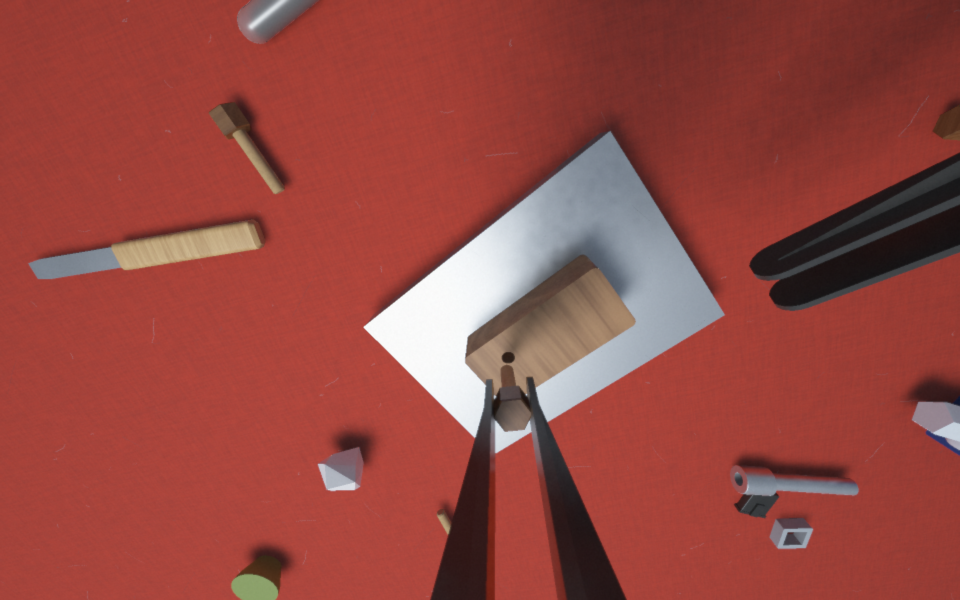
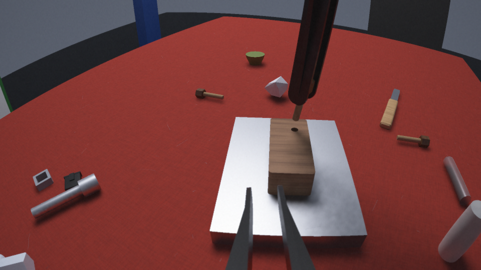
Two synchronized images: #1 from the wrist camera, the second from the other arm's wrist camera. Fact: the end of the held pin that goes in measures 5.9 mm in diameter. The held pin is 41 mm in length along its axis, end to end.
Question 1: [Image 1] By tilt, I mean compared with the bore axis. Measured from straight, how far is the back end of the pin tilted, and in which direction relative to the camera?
10°, toward the camera

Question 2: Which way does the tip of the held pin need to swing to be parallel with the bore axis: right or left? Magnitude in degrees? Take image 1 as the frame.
Right, 1 degree

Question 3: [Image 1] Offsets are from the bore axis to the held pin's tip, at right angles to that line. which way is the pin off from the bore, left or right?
left

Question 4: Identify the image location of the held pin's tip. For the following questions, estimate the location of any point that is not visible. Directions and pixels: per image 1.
[506, 370]

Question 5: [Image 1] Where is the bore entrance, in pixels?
[508, 357]

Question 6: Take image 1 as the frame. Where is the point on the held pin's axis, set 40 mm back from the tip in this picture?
[512, 414]

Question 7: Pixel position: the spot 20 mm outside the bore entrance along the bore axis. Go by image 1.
[510, 382]

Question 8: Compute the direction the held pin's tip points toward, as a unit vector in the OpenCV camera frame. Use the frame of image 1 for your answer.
[0.02, -0.19, 0.98]

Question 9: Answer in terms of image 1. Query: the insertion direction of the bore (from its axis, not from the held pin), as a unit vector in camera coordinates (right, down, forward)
[0.02, -0.37, 0.93]

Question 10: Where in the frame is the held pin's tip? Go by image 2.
[295, 119]

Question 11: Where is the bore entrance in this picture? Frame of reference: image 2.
[294, 129]

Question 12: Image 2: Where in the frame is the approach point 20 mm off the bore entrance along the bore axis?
[296, 109]

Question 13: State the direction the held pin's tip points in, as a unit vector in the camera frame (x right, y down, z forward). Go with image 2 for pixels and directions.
[-0.11, 0.75, 0.66]

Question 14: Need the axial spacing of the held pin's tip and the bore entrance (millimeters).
9.5 mm

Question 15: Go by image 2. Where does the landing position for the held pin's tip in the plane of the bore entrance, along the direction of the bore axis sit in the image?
[294, 128]

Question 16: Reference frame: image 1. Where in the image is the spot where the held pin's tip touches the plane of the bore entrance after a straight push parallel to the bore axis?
[505, 359]

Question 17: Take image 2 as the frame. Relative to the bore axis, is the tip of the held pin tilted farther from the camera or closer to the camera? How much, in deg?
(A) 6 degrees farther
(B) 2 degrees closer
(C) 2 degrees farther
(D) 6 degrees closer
A

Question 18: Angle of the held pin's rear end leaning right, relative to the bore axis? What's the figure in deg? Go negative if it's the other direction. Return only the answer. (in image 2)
9

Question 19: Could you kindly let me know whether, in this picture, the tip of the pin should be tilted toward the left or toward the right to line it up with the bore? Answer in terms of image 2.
The tip should be tilted toward the right.
